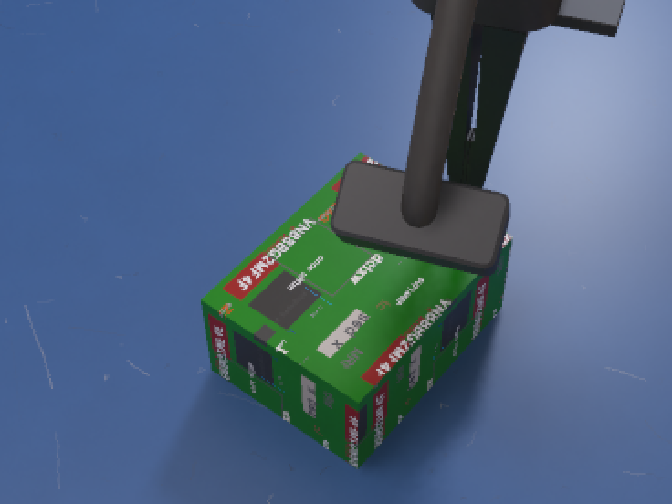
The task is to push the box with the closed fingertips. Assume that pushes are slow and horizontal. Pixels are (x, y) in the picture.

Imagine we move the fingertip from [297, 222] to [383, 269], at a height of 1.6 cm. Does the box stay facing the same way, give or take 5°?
No

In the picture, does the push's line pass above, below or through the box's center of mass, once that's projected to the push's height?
Above it

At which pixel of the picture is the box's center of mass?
[359, 304]
